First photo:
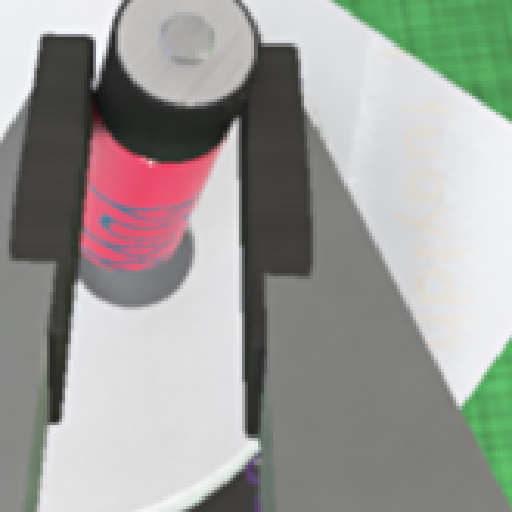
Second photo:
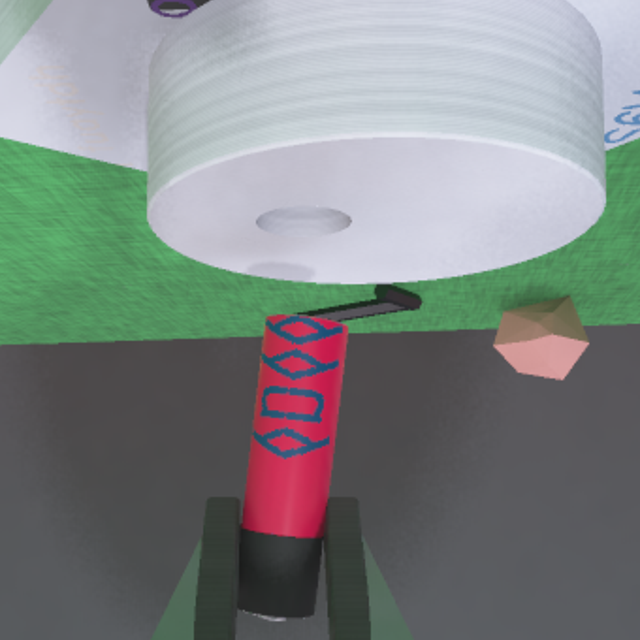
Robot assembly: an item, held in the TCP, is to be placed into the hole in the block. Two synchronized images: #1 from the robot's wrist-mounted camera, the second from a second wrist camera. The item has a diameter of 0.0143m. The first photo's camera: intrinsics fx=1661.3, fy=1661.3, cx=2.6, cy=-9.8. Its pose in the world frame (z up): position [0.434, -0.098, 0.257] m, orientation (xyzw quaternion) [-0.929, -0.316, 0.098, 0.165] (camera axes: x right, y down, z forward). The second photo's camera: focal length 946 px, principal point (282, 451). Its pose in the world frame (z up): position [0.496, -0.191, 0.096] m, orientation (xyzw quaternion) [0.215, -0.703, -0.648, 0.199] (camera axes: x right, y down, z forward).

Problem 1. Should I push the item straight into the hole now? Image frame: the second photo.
Not yet. Tilt the item's tail end 7° right and 5° towards the camera, pivoting on its tip. Then slide it straight in.
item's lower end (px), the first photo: (125, 215)
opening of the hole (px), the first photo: (131, 244)
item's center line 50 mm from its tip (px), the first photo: (186, 41)
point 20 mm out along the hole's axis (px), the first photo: (130, 206)
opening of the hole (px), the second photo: (303, 222)
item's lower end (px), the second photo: (307, 320)
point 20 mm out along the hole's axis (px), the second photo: (303, 336)
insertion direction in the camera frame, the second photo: [0.00, -1.00, 0.08]
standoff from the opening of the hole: 17.4 mm
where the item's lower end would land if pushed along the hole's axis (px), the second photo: (307, 221)
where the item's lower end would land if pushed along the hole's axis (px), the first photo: (127, 247)
